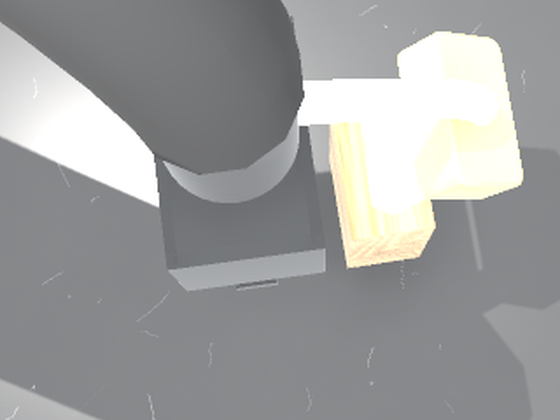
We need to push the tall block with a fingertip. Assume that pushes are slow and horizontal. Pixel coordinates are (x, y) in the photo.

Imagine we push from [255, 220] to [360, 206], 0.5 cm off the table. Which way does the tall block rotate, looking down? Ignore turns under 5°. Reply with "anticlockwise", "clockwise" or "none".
none

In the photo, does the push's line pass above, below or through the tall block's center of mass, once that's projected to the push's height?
Through it

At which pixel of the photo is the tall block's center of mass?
[377, 189]

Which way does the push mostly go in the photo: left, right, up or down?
right
